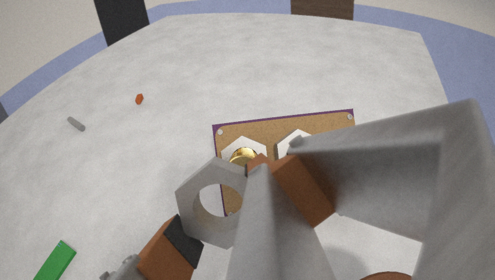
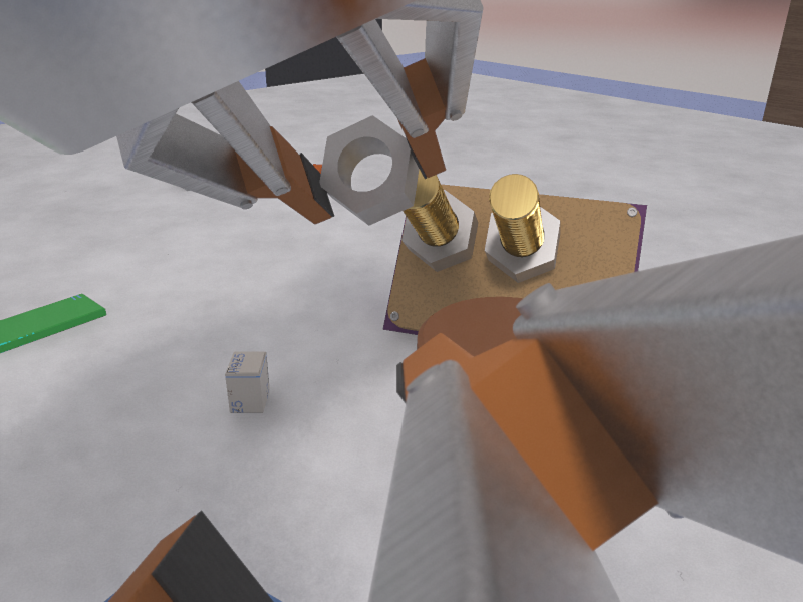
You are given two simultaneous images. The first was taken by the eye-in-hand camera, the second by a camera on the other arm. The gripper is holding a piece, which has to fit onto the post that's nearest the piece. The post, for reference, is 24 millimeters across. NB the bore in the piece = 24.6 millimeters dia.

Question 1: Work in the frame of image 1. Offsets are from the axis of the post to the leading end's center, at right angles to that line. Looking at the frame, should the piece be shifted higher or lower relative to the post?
Higher
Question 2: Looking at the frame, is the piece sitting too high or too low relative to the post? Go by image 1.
Too low
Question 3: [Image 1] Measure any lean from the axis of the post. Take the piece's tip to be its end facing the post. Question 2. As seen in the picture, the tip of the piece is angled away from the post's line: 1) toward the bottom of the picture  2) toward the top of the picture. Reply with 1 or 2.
2
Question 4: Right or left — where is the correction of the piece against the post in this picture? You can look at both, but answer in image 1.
Right
